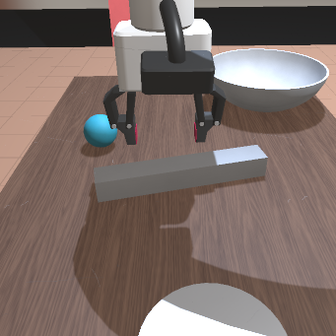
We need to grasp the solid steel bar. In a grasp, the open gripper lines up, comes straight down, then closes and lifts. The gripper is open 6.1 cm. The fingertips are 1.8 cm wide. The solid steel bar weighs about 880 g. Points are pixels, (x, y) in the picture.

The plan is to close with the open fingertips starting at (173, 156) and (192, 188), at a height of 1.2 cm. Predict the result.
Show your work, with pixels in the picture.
Way in: clear.
The fingers overlap it by 1.1 cm from their tips.
Width at the pads: 2.7 cm
Once gripped, the pads press on it head-on.
Weight: about 880 g
Center of mass: (182, 171), 0.1 cm horizontally from the middle of where it's gripped
The pads can hold that.
Answer: It's held firmly, and lifts cleanly.
